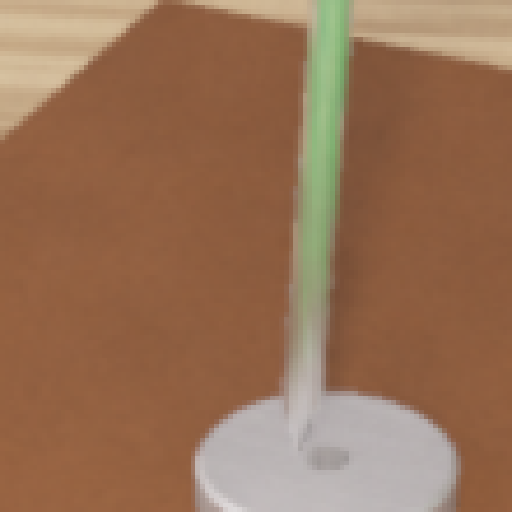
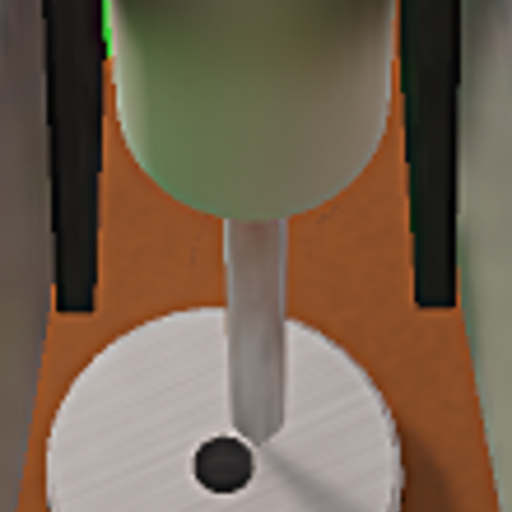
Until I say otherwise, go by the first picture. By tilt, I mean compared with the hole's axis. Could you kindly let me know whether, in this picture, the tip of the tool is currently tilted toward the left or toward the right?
The tip is tilted toward the left.
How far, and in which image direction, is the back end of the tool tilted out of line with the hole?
3° to the right
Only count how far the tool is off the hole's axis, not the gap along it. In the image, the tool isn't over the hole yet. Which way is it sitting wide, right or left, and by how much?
Left, 1.9 mm
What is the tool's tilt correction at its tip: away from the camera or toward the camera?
The tip needs 3° away from the camera.
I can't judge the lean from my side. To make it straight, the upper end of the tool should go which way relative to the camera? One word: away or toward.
toward
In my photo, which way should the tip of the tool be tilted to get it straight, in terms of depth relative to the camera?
Away from the camera
